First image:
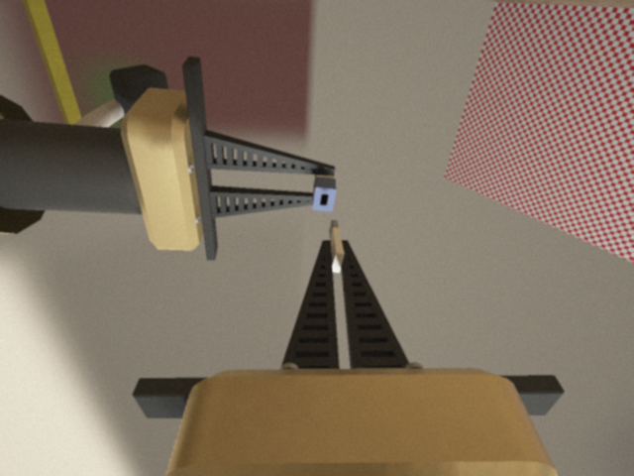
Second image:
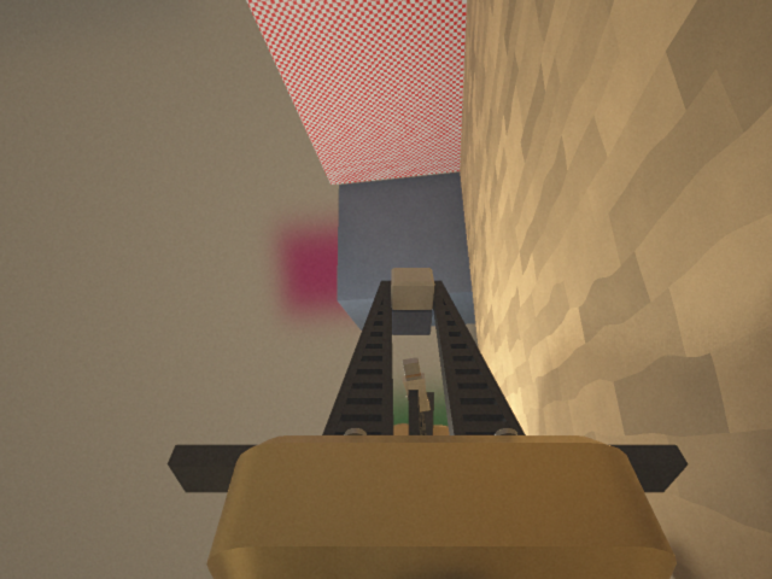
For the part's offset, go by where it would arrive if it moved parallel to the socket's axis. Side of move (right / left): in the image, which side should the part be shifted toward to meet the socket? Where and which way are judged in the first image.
Left

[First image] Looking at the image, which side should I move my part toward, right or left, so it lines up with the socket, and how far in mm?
Left, 4.5 mm

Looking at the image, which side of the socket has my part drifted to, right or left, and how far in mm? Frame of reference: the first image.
Right, 4.5 mm

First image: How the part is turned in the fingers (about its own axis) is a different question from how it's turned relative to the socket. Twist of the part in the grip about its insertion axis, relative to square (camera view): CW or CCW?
CW

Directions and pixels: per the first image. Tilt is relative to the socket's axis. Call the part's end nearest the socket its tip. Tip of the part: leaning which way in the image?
Left

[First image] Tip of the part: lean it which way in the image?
Right

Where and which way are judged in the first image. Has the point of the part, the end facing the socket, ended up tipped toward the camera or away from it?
Away from it

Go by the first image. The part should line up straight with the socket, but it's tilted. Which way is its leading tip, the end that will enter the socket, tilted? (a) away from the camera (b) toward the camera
a

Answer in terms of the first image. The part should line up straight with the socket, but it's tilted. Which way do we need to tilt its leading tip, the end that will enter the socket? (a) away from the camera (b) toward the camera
b
